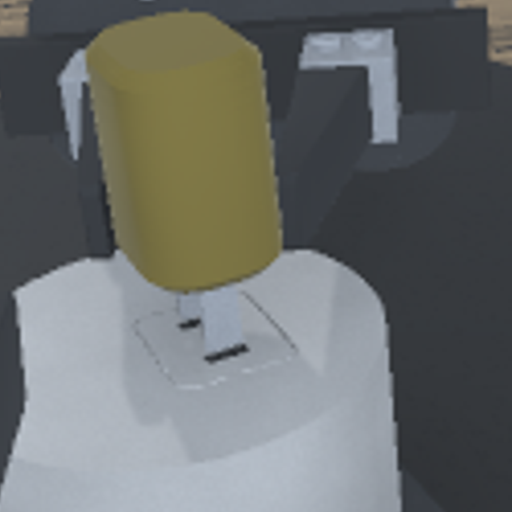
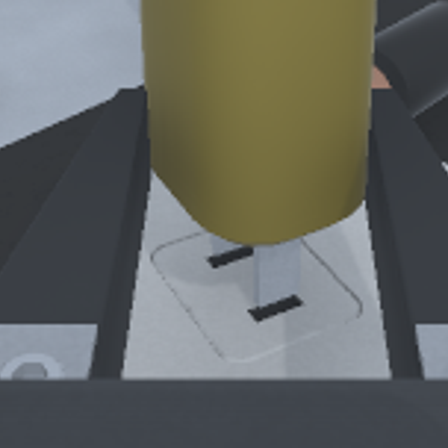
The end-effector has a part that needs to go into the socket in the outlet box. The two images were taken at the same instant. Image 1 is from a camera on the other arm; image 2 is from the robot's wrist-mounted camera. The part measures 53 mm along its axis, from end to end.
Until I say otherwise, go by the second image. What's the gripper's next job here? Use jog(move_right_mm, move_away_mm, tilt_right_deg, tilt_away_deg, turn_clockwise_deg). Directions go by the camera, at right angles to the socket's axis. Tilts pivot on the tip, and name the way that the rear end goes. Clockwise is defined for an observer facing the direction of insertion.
jog(-0.1, -0.1, 0, 0, 0)
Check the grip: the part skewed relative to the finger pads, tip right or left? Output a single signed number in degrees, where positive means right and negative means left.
0
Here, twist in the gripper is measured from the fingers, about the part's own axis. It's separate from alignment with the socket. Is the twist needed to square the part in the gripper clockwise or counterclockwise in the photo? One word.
clockwise
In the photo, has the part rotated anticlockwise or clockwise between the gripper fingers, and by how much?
It has rotated 29° anticlockwise between the fingers.
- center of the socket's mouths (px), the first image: [212, 337]
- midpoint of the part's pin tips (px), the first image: [211, 330]
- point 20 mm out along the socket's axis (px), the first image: [198, 233]
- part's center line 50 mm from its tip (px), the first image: [171, 55]
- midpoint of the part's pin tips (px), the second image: [254, 272]
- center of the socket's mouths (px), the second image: [253, 280]
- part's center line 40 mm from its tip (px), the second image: [254, 17]
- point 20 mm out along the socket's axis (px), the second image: [253, 162]
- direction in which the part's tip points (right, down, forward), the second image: [0.00, 0.90, 0.44]
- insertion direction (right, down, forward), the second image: [0.00, 0.89, 0.45]
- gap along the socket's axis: 1.4 mm
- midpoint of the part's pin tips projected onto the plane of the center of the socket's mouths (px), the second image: [254, 280]
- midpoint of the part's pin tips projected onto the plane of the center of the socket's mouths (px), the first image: [212, 337]
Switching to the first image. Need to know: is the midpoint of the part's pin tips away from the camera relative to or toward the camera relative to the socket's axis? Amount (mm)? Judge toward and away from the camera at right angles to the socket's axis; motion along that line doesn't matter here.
0.0 mm
